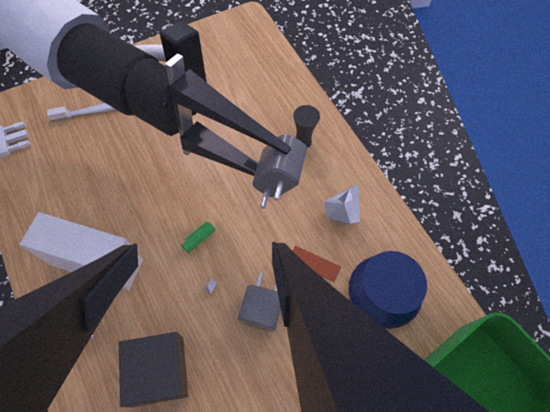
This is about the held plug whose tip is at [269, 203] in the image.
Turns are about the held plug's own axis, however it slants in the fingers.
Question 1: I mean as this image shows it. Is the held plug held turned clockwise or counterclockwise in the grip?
Clockwise
